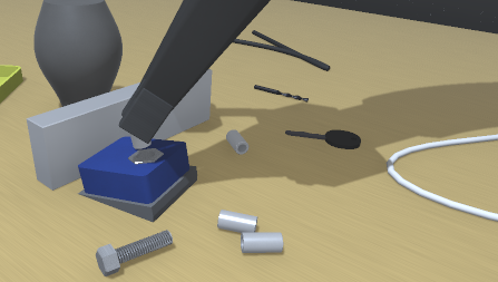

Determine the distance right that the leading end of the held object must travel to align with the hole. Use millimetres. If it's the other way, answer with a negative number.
1
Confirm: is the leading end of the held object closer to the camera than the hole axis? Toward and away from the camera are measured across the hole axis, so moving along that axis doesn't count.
yes
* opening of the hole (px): (145, 155)
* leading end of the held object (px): (142, 145)
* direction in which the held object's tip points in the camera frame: [0.18, 0.89, 0.43]
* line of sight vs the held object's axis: 69 deg
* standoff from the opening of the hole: 8 mm
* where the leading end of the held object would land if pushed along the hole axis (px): (144, 158)
